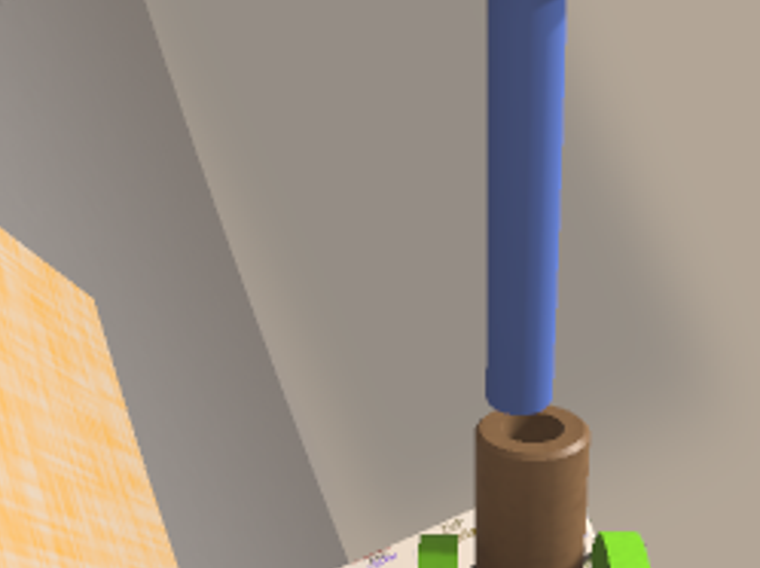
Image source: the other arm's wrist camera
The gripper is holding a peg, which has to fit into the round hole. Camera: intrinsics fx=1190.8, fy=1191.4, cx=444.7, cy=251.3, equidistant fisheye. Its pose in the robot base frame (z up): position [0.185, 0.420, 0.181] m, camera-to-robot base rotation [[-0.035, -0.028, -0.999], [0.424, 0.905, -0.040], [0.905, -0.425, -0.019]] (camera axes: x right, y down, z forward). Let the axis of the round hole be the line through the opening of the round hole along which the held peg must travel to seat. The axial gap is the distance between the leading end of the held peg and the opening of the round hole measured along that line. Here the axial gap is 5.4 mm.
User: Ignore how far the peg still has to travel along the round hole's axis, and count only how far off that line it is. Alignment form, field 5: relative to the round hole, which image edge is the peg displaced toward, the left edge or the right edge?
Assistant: Left edge
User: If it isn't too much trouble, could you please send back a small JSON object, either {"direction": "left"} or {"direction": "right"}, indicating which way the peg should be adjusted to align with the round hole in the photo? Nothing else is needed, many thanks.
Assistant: {"direction": "right"}
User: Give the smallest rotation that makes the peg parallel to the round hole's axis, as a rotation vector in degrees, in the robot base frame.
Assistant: [0, -4, -9]
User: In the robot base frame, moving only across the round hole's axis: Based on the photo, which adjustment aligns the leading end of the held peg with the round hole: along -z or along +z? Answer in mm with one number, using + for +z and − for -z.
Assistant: 2
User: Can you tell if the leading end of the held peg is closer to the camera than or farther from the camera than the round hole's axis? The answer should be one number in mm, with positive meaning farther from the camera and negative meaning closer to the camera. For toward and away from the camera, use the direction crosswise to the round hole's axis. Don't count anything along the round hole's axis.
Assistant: -6
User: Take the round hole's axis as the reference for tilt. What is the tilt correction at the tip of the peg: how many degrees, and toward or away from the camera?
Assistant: 9° toward the camera
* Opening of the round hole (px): [532, 427]
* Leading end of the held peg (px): [519, 395]
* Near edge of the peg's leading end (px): [518, 415]
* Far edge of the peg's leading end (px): [519, 376]
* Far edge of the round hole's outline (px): [532, 412]
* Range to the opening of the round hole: 8.8 cm
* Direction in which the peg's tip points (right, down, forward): [0.01, 0.87, 0.49]
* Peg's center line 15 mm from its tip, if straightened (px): [521, 180]
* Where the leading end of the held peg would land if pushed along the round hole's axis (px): [517, 464]
